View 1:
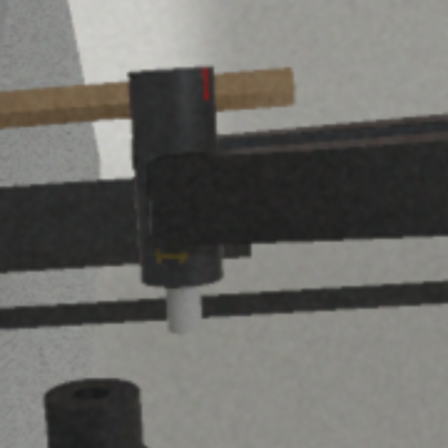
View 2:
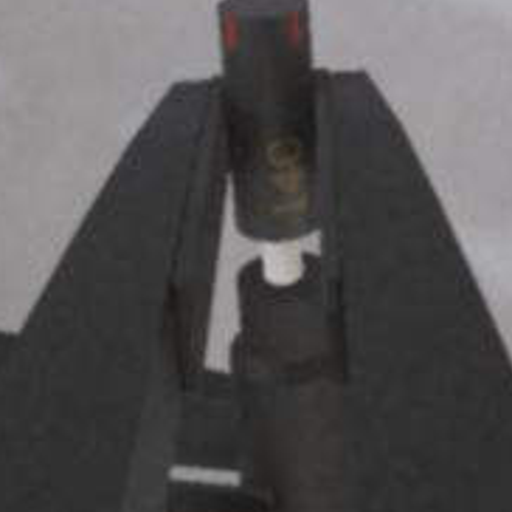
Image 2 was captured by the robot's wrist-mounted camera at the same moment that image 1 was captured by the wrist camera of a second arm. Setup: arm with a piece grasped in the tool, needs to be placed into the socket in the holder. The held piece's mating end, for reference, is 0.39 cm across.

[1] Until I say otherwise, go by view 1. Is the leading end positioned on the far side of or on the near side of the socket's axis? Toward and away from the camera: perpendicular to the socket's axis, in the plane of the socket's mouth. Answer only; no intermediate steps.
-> far side
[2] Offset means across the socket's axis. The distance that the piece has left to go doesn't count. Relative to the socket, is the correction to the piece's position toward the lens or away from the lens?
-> Toward the lens
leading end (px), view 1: (185, 329)
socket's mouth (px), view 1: (91, 393)
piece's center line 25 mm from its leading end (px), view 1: (172, 108)
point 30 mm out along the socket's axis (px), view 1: (71, 131)
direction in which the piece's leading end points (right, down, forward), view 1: [0.07, 0.96, 0.26]
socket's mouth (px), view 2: (284, 275)
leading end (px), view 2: (283, 274)
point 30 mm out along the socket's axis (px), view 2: (265, 22)
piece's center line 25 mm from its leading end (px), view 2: (266, 42)
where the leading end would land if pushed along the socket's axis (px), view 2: (288, 333)
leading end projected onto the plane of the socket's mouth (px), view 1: (187, 384)
